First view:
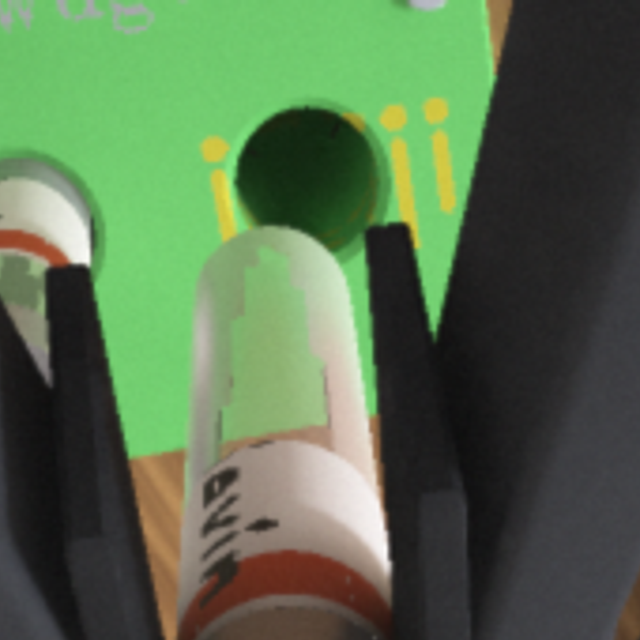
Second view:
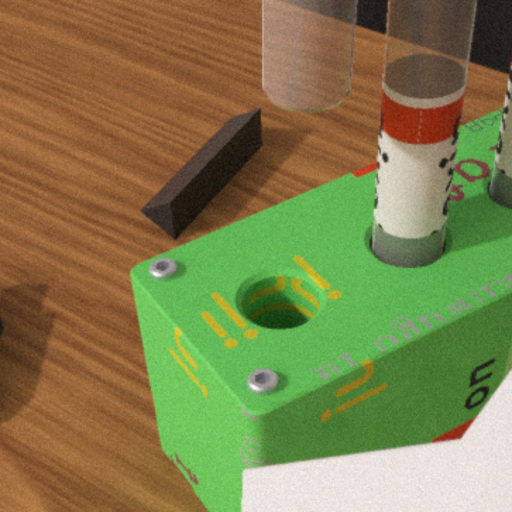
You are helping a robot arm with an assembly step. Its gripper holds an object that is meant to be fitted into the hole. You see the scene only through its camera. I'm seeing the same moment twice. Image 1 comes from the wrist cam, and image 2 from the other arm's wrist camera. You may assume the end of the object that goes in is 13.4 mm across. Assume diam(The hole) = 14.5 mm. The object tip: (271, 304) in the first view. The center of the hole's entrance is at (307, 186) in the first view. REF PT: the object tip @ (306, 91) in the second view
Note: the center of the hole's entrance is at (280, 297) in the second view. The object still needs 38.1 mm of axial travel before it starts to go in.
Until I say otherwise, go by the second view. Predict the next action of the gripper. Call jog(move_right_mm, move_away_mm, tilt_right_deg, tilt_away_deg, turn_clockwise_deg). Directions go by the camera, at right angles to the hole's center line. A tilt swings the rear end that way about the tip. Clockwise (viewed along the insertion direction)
jog(-4.7, -3.1, -2, -1, 0)
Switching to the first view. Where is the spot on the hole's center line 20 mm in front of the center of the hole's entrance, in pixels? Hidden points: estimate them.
(321, 238)
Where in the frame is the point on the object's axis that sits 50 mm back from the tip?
(281, 515)
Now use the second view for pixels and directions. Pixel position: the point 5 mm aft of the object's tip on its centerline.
(307, 59)
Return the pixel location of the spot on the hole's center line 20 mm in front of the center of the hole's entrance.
(278, 205)
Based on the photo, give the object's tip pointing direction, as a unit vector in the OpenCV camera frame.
[0.02, 0.61, 0.79]
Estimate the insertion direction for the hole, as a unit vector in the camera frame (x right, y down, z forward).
[0.05, 0.60, 0.80]
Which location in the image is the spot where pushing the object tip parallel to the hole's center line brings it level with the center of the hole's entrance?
(306, 285)
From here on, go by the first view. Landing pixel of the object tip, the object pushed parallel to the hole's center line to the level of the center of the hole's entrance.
(251, 196)
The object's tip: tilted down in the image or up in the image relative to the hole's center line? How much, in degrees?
0°
